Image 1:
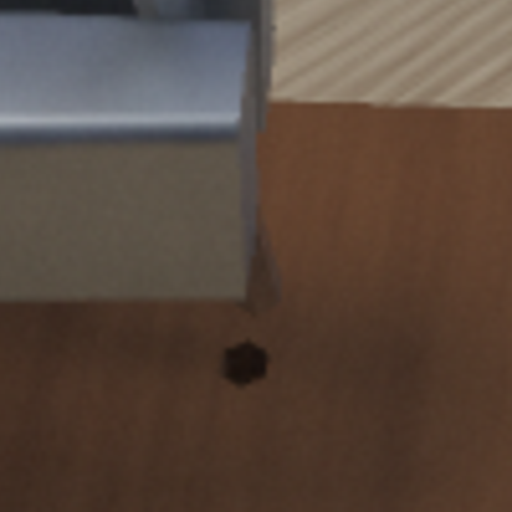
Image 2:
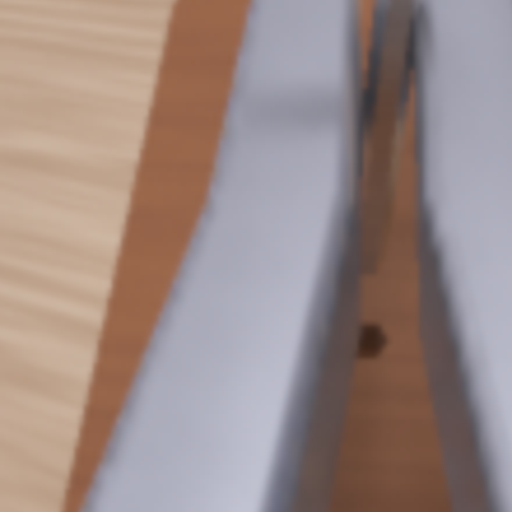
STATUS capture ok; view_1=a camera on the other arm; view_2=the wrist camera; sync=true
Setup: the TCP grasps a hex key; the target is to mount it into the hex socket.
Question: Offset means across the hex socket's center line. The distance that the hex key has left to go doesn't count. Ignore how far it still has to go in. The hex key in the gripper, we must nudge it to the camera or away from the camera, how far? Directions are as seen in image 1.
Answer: Away from the camera, 0.7 mm.
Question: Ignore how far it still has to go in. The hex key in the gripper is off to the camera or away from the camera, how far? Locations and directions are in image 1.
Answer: To the camera, 0.7 mm.
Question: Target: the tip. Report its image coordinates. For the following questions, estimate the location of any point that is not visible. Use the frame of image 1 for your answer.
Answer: (259, 295)
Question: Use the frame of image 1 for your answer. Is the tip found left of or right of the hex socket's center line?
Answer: Right
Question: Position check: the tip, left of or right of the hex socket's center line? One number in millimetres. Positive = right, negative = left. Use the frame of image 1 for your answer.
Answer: 2.2
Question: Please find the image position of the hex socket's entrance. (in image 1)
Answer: (243, 363)
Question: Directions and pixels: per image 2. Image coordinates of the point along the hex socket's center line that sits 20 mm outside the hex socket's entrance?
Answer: (362, 206)
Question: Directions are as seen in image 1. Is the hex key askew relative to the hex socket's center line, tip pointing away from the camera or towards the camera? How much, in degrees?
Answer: Can't tell exactly from this view: somewhere between 27° towards and 17° away. I'd look again from closer, or from another side.
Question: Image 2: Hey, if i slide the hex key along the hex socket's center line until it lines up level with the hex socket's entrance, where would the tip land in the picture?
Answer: (367, 317)
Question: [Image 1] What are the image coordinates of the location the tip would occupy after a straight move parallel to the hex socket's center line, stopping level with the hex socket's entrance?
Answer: (275, 364)
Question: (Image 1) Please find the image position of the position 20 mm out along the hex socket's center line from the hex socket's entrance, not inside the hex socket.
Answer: (201, 200)
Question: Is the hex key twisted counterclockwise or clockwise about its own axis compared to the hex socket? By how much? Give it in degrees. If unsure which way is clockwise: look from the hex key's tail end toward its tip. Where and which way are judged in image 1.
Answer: Unclear from this view: probably between 12° clockwise and 16° counterclockwise. I'd look again from closer, or from another side.
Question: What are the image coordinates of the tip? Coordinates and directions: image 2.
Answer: (365, 260)
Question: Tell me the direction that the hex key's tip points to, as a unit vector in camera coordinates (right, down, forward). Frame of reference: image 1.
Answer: [0.18, 0.34, 0.92]
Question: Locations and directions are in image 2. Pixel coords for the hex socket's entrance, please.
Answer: (366, 340)
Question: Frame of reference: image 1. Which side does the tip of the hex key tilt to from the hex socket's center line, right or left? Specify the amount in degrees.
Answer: Unclear from this view: probably between 20° left and 20° right. A closer look or another angle would help.
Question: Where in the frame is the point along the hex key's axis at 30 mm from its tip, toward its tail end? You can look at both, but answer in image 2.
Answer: (394, 36)
